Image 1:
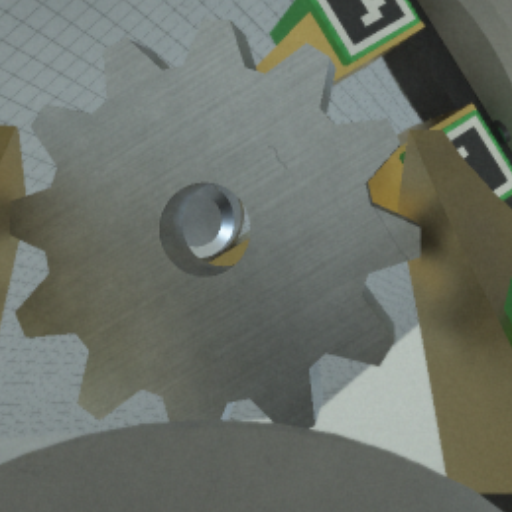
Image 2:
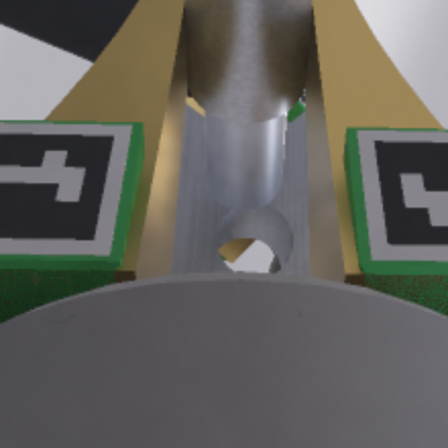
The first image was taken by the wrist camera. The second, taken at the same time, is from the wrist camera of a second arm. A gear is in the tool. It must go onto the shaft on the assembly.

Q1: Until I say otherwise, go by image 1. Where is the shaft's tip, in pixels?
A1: (196,220)

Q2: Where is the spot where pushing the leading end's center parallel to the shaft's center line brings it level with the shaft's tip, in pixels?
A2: (222,220)

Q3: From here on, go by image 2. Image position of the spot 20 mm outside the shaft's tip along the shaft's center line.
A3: (241,254)

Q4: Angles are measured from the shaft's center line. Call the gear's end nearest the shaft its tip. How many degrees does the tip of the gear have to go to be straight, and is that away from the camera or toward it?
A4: 10°, away from the camera

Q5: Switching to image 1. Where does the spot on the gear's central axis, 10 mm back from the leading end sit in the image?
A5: (210,227)

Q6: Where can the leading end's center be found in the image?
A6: (223,223)

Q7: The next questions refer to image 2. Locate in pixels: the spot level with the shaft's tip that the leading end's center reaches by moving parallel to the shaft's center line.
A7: (256,204)

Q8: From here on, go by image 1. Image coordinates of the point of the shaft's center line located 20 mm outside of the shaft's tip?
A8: (193,226)

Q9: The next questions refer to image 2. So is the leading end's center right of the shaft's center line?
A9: yes

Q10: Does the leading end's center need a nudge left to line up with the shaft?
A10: yes

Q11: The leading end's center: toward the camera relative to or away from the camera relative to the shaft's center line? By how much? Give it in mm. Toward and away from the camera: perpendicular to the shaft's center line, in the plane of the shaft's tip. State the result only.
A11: toward, 4 mm

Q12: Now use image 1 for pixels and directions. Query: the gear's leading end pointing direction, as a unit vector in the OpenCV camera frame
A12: [0.14, 0.14, 0.98]

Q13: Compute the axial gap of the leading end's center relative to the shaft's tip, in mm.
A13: 10 mm

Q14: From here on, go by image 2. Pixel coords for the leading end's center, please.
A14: (255,239)

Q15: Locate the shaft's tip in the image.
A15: (243,184)

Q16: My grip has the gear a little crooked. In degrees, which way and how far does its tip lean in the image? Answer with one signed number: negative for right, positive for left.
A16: -5°

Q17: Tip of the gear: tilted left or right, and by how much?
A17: Right by 5°

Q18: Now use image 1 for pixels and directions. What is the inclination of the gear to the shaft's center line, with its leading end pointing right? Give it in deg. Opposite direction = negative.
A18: 11

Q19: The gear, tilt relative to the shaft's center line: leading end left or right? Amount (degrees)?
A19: right, 11 deg
